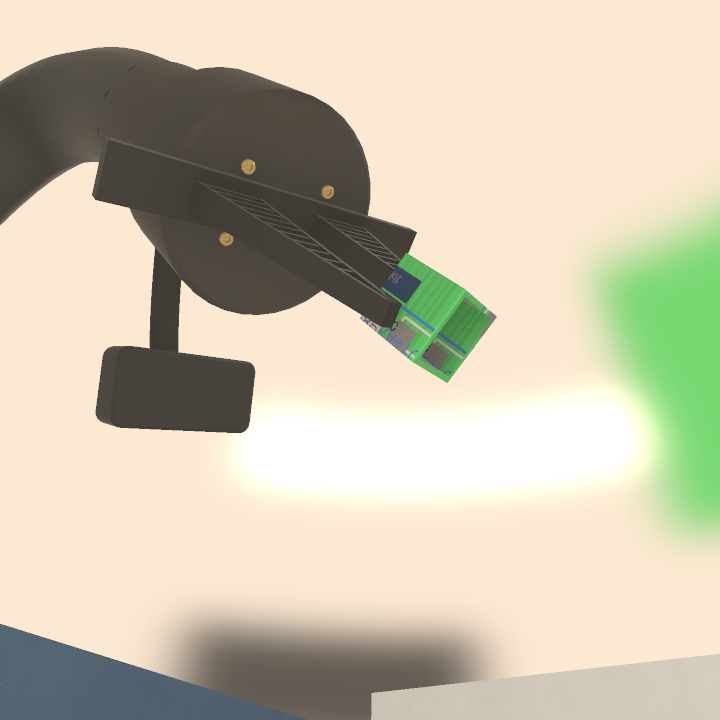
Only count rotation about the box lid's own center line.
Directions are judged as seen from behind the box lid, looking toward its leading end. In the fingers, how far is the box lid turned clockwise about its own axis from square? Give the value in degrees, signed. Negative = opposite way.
-18
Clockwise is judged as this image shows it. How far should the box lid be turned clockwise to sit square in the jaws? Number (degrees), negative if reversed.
-18
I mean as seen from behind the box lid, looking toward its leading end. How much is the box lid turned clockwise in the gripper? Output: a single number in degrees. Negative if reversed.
-18
